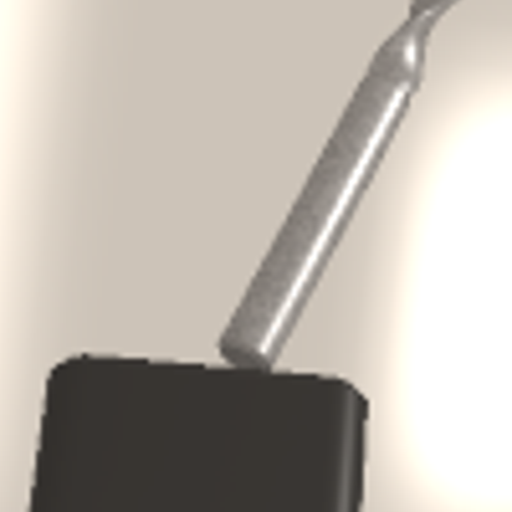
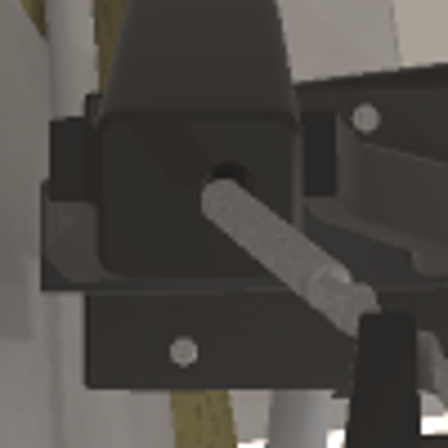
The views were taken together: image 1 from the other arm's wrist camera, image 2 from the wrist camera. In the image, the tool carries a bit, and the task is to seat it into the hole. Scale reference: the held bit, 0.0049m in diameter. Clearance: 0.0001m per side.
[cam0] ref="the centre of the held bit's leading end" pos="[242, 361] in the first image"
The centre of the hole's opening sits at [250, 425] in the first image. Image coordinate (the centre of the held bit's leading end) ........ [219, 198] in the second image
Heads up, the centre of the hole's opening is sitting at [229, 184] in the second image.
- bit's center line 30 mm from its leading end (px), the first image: [390, 83]
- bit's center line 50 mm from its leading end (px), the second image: [438, 373]
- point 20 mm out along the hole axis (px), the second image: [231, 246]
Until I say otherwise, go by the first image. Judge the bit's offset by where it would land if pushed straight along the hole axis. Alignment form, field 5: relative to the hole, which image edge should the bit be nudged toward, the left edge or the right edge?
Right edge
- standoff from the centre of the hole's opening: 5.6 mm
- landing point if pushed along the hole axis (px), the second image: [219, 182]
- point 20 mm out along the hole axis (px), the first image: [268, 205]
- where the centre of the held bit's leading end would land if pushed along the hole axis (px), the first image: [236, 424]
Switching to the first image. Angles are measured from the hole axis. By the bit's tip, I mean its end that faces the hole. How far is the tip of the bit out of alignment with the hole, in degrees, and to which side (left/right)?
22 degrees, left
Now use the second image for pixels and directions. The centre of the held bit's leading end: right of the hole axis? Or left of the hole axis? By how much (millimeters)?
left, 1.1 mm
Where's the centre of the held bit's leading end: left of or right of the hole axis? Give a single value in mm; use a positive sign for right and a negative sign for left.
-1.1
